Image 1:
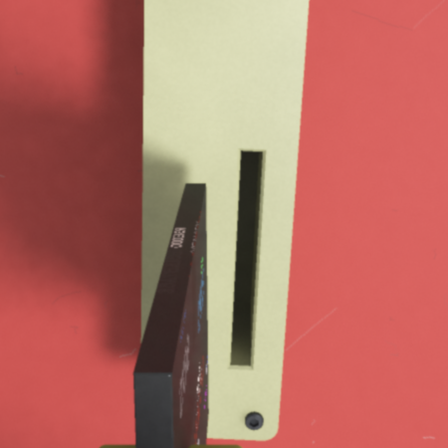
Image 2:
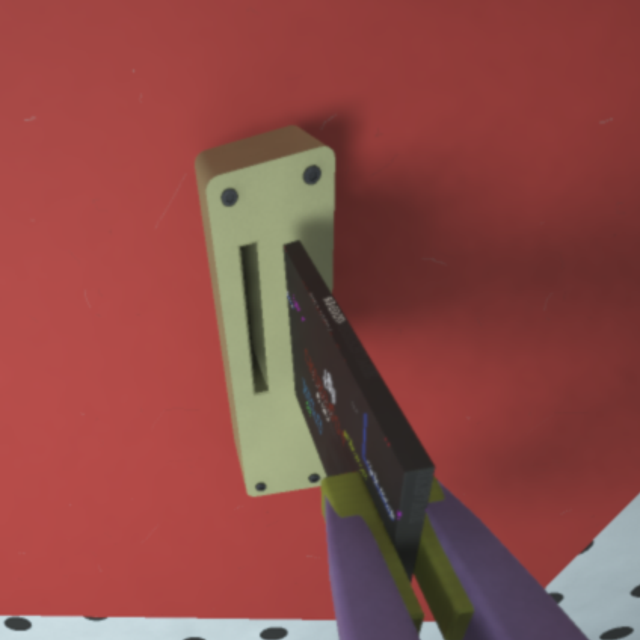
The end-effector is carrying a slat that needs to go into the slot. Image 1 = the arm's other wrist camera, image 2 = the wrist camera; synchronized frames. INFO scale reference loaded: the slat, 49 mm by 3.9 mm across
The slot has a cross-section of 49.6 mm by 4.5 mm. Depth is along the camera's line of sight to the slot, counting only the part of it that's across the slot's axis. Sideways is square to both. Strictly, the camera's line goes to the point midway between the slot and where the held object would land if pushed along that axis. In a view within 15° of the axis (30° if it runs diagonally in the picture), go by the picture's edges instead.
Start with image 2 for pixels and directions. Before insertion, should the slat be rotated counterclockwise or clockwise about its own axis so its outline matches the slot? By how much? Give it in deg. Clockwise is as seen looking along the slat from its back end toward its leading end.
clockwise, 3 degrees

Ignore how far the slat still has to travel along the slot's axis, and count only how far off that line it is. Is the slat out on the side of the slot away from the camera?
No

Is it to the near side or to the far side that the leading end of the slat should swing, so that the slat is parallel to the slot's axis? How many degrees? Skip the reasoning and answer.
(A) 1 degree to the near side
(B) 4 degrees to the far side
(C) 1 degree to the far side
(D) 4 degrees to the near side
B

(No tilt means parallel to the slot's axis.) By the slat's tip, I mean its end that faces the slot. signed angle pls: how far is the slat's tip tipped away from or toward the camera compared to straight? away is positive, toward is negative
-4°
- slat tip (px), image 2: [296, 326]
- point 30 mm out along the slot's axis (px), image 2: [278, 382]
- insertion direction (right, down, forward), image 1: [0.01, -0.30, 0.95]
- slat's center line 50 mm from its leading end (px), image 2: [356, 457]
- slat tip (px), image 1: [197, 301]
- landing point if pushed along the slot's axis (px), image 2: [287, 309]
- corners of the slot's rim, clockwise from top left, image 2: [240, 247], [257, 242], [269, 391], [255, 394]
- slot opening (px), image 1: [245, 264]
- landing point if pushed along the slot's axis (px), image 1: [201, 277]
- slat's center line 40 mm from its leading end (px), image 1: [182, 409]
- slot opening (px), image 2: [256, 327]
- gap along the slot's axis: 11 mm
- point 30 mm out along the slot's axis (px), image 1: [244, 338]
